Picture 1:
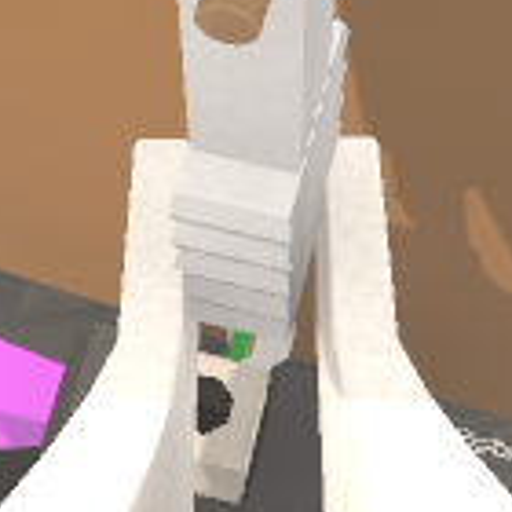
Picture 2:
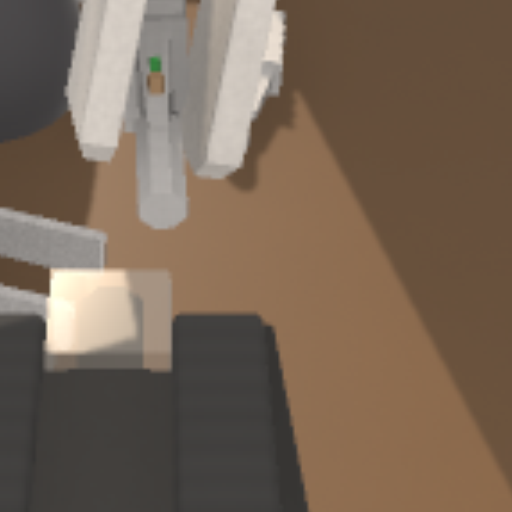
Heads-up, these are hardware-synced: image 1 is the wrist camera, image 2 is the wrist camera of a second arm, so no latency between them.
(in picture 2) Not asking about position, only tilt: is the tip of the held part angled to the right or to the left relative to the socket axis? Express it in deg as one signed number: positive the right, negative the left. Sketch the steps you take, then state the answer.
Tip at (163, 210)
20 mm back along its center line: (153, 60)
If it were straight, that would be at (161, 67)
The difference has a component of 8.4 px to the left
At about 10.88 px/mm, that's 8.4 / 10.88 = 0.8 mm
Its tail end leans asin(0.8 / 20) = 2° that way, so its tip points to the right
So: 2

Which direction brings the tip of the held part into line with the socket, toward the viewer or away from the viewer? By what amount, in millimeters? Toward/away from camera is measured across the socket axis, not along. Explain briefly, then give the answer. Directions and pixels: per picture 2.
Picture 2: tip at (163, 210), socket at (112, 310)
Picture 1: tip at (261, 341), socket at (200, 403)
Let g be the gap along the axis, d the offset away from picture 2's camera, and s the offset to the right in picture 2
s ≈ 3.8 mm
In picture 2 it looks 7.8 mm out along the axis: 0.69 g - 0.73 d + 0.02 s = 7.8
In picture 1 it looks 4.4 mm out along the axis: 0.36 g + 0.92 d - 0.17 s = 4.4
Solving: g = 12.0 mm, d = 0.8 mm
So: toward, 0.8 mm

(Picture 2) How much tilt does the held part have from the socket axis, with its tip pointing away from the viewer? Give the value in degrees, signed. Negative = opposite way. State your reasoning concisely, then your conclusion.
Tip at (163, 210)
20 mm back along its center line: (153, 60)
If it were straight, that would be at (161, 67)
The difference has a component of 7.8 px toward the viewer
At about 9.04 px/mm, that's 7.8 / 9.04 = 0.9 mm
Its tail end leans asin(0.9 / 20) = 3° that way, so its tip points away from the viewer
So: 3
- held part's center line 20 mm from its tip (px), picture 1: (261, 213)
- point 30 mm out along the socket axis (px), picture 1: (208, 217)
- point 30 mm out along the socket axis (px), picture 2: (120, 73)
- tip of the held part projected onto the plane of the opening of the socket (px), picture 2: (164, 319)
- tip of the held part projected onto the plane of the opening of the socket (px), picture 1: (254, 404)
